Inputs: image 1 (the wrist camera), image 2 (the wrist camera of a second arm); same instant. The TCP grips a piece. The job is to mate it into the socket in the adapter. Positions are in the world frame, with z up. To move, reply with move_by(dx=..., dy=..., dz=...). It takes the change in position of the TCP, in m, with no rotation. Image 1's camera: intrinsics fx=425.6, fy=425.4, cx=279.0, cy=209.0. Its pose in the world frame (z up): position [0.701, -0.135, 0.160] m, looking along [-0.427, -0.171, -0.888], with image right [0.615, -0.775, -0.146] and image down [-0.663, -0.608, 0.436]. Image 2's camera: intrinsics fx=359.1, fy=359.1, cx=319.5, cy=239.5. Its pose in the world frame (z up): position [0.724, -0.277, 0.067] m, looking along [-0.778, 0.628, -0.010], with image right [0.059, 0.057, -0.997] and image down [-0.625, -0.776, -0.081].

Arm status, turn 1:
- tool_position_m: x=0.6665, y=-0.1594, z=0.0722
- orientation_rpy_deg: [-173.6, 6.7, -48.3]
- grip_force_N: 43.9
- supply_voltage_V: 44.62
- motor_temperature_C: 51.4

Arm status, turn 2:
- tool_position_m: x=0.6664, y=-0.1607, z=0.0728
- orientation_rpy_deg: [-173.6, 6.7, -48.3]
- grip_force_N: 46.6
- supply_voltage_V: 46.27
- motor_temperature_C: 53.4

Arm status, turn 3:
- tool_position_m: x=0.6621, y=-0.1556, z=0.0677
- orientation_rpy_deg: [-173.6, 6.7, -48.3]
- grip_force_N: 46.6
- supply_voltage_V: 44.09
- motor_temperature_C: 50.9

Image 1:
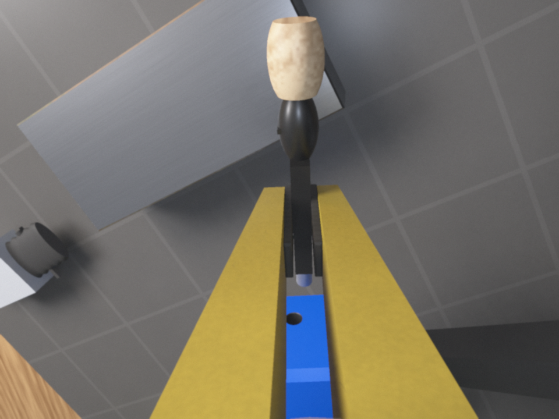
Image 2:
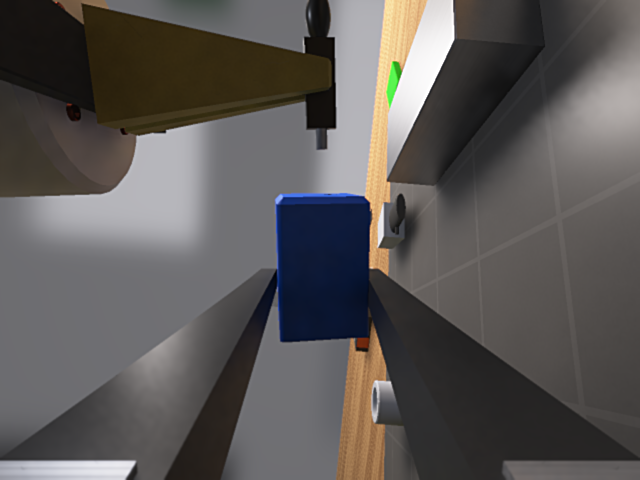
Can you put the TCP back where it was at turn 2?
move_by(dx=0.0043, dy=-0.0051, dz=0.0051)

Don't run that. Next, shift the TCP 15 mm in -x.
move_by(dx=-0.0150, dy=0.0000, dz=0.0000)
